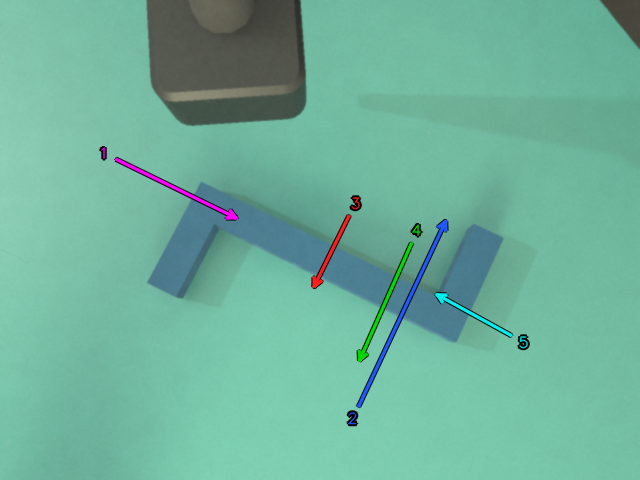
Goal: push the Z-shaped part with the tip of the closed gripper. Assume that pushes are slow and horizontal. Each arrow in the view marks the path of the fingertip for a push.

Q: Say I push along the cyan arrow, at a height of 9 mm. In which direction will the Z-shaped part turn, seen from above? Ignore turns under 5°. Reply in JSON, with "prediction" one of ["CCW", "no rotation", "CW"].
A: {"prediction": "no rotation"}
